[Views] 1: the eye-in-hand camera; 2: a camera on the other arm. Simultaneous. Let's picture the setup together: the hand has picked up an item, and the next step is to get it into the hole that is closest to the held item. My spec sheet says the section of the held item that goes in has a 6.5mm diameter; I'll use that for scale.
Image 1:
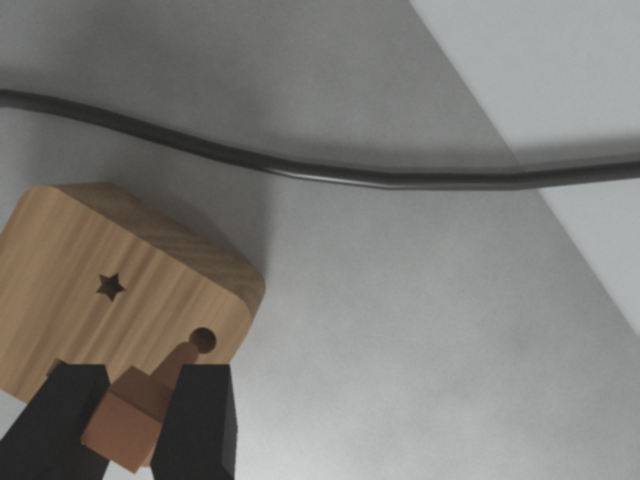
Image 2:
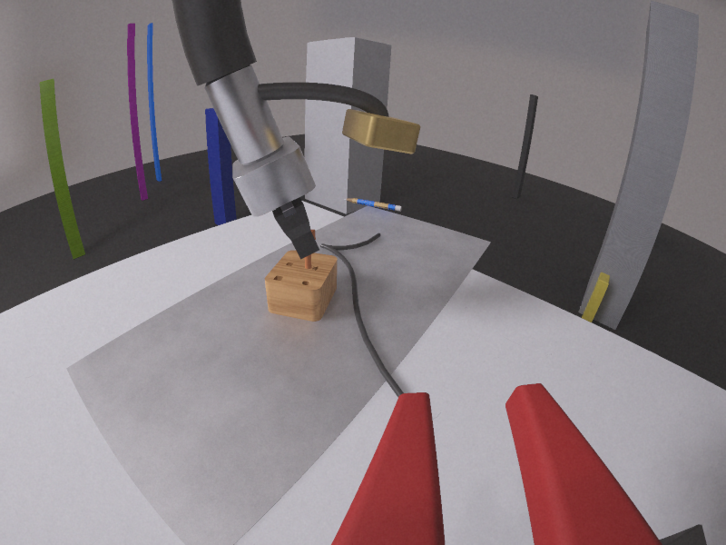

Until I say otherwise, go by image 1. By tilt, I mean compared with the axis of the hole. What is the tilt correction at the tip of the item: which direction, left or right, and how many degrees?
Left, 3°
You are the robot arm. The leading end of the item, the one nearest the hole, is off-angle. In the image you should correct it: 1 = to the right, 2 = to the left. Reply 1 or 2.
2
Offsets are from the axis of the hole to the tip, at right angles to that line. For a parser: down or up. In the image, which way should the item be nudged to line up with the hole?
down
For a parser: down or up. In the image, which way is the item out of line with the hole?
up
